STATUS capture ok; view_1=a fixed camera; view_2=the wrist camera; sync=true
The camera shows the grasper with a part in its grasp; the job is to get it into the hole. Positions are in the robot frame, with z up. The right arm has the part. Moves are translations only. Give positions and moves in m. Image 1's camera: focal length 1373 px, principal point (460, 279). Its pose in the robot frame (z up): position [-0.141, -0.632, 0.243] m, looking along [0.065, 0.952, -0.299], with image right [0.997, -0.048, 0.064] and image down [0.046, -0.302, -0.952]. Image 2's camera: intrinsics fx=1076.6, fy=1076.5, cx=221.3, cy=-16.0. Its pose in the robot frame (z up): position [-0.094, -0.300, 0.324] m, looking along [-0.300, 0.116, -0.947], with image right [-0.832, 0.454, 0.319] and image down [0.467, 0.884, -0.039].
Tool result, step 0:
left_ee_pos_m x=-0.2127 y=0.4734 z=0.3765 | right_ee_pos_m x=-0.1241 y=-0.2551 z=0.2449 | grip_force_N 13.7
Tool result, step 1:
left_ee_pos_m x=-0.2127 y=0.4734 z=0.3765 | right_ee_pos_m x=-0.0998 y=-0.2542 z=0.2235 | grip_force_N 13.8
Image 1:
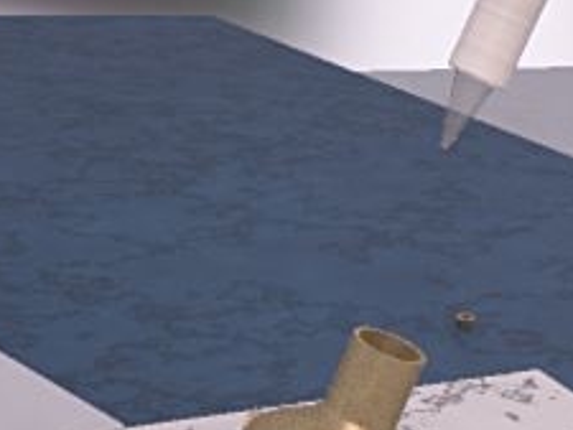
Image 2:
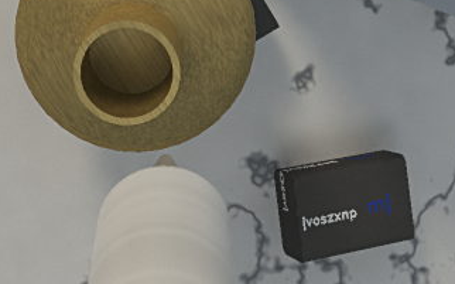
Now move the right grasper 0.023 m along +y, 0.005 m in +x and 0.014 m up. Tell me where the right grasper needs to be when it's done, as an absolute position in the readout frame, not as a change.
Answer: x=-0.0948 y=-0.2312 z=0.2375
